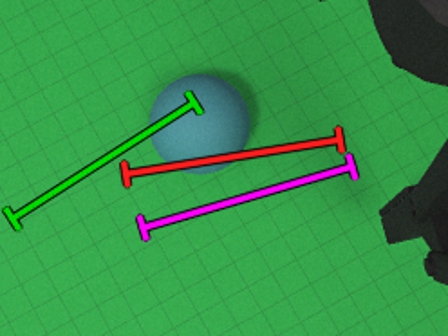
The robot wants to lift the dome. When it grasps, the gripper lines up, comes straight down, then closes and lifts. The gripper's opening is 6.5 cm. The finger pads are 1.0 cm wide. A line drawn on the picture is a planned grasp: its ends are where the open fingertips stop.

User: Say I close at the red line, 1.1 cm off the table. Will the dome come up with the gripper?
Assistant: No
